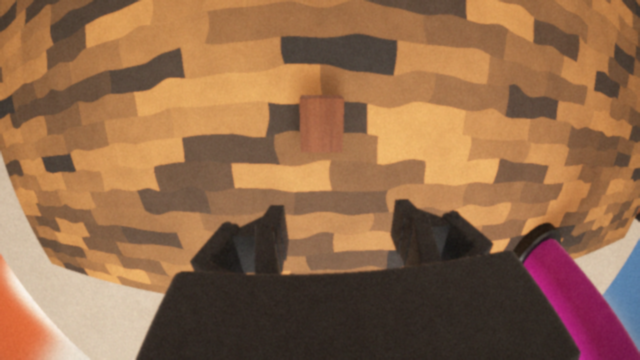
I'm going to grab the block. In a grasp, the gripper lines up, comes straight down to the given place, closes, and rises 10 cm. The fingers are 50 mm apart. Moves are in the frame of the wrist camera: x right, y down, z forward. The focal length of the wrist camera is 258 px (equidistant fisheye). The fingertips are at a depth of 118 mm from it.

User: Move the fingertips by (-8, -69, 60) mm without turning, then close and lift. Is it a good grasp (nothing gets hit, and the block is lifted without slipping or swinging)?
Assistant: Yes
